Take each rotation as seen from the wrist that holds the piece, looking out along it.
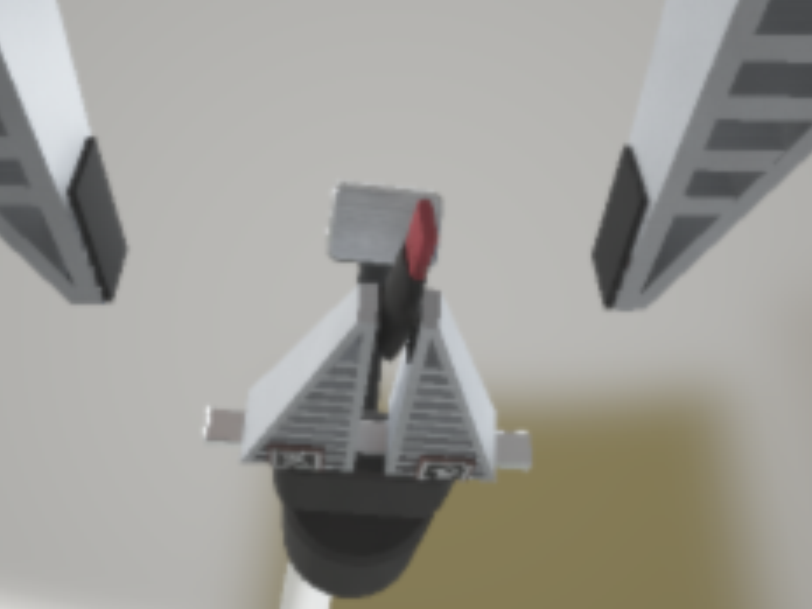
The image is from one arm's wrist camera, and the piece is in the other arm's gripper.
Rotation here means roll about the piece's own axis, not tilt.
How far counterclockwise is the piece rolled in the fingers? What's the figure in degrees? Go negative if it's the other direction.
-10
